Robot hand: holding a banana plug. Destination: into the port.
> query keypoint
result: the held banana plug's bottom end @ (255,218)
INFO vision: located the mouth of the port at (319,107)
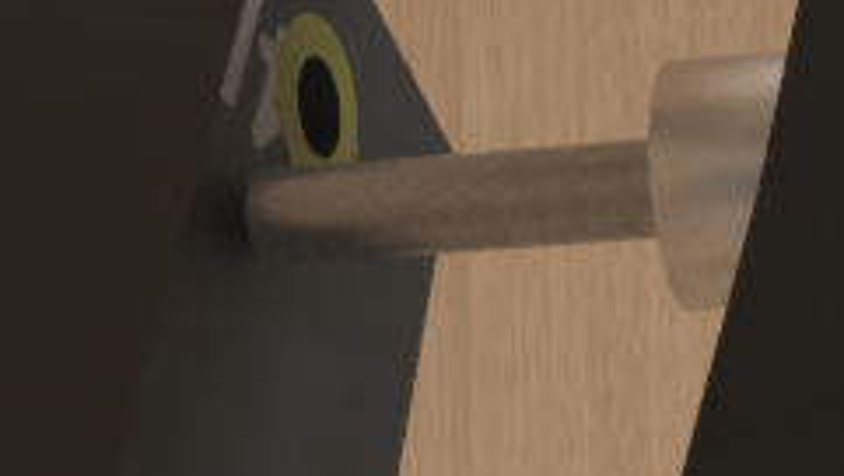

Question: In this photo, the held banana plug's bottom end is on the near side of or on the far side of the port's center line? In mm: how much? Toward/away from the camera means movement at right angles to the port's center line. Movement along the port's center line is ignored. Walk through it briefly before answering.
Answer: Leading end at (255,218), port at (319,107)
Gap along the axis ≈ 0.2 mm
Pushed straight in, it lands at (251,219)
Its miss has a component of 78.6 px to the near side
Scale that way ≈ 9.95 px/mm
Offset = 78.6 / 9.95 = 7.9 mm
=> near side, 7.9 mm

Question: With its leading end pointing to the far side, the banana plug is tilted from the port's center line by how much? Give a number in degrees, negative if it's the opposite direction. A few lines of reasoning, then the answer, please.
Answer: If it were straight, the banana plug would be seen about 65° from end-on
It's seen about 64° from end-on
Its rear end leans 65 - 64 = 1° to the near side, so its leading end points to the far side
=> 1
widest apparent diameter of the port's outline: 105 px
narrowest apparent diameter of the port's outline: 42 px
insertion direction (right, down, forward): [-0.99, 0.06, 0.12]
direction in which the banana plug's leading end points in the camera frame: [-0.99, 0.07, 0.14]
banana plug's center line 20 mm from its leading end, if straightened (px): (732,187)
